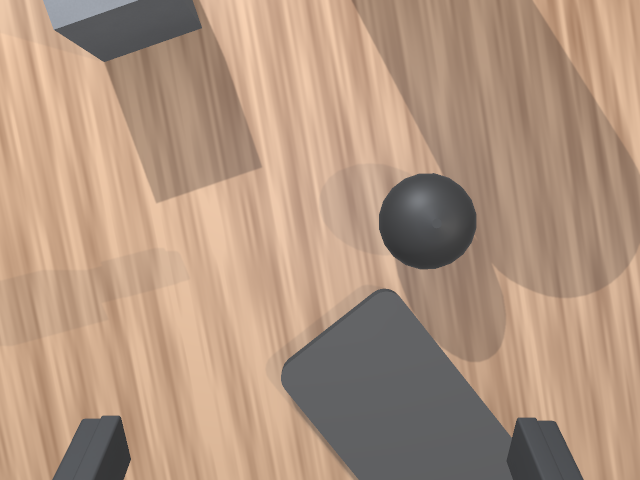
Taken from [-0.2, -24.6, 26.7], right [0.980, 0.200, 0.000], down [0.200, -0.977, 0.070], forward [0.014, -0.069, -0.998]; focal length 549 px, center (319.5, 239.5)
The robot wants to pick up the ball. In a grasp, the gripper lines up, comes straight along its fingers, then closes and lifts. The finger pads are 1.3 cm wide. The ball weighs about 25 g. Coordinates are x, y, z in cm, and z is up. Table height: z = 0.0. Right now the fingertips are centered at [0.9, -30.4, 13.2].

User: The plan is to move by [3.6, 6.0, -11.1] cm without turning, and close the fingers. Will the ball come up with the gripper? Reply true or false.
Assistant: true

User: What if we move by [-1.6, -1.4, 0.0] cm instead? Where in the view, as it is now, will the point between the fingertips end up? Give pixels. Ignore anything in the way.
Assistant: [245, 479]

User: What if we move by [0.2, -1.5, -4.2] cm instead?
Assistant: [314, 428]

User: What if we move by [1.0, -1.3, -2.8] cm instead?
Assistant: [342, 445]

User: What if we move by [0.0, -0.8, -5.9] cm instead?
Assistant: [314, 389]
